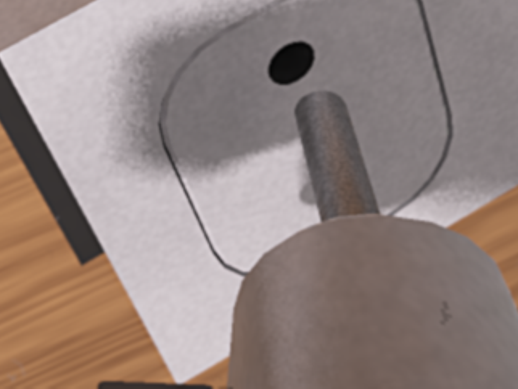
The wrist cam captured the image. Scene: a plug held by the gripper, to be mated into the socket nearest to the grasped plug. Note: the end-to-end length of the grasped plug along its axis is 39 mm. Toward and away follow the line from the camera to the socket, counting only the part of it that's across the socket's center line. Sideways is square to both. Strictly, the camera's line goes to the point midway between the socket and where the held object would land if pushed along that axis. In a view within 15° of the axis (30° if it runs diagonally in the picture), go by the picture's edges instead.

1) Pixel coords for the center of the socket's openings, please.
[315, 130]
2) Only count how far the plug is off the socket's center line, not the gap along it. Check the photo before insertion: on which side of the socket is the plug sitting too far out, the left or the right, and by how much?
The left, 3.8 mm
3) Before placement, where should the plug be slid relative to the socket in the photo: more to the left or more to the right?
It should be slid more to the right.
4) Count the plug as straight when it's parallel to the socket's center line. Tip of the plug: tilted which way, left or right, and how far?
17° to the right
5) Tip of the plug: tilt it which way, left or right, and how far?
17° to the left
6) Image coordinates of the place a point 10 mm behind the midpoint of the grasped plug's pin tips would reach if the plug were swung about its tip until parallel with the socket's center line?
[375, 281]
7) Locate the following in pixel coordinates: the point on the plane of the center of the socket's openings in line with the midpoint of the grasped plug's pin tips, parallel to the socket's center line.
[268, 135]
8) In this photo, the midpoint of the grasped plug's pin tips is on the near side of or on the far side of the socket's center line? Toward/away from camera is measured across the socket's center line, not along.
near side
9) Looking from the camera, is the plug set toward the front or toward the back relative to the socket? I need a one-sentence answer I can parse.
It is set toward the front.
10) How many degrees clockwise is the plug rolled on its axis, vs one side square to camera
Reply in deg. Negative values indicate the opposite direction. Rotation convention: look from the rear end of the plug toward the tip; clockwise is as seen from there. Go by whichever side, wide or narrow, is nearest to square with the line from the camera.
15
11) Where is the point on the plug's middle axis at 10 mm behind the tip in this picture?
[332, 287]
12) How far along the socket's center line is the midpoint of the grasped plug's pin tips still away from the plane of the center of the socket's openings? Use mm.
7.3 mm
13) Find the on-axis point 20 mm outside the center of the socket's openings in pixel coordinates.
[450, 300]
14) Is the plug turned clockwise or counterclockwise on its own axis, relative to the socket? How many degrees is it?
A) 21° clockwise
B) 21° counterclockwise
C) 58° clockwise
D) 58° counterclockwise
A
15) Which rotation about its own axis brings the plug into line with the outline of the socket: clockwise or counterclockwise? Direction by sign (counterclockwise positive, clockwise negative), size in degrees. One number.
21
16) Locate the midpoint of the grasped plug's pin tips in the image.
[309, 191]
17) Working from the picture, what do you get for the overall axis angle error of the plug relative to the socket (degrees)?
21
